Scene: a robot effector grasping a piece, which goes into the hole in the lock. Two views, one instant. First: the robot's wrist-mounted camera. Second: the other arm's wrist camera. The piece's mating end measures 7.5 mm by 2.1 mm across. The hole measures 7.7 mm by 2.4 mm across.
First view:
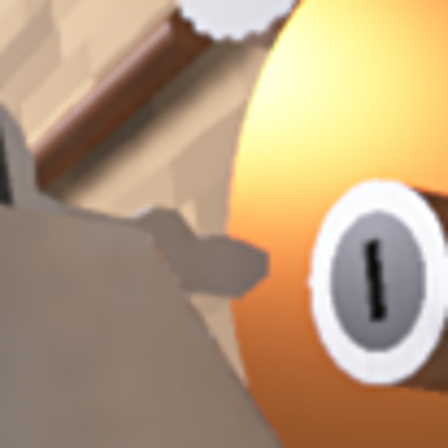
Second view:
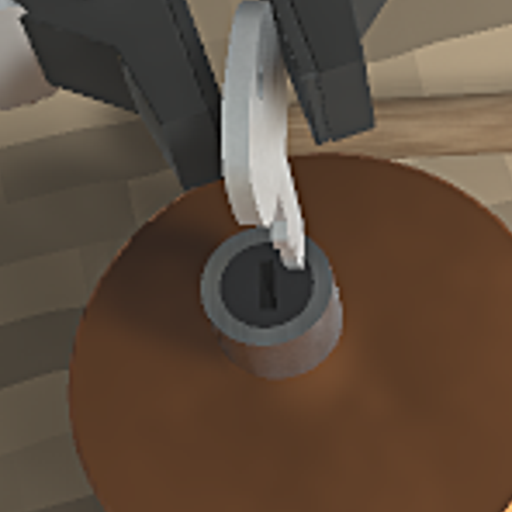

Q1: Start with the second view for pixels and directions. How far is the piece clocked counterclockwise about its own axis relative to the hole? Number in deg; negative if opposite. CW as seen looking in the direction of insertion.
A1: -9
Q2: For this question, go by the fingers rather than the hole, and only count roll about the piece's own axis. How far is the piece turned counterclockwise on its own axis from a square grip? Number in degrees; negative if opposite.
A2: -25
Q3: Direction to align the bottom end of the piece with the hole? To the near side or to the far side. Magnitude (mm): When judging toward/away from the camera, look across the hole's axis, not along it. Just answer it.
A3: Far side, 2.3 mm
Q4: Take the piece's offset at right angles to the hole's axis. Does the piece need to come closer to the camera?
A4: No.
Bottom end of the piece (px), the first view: [262, 263]
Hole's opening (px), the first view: [375, 279]
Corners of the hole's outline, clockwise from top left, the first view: [363, 242], [379, 237], [388, 319], [370, 322]
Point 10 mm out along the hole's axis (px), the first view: [286, 264]
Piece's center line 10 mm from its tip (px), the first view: [172, 249]
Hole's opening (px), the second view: [266, 285]
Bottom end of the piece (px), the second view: [295, 260]
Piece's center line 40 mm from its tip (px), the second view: [253, 103]
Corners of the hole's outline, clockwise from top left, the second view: [257, 261], [273, 259], [276, 308], [260, 310]
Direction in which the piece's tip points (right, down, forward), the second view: [0.00, 0.31, 0.95]
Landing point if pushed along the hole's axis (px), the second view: [304, 288]
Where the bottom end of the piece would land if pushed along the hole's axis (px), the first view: [337, 276]
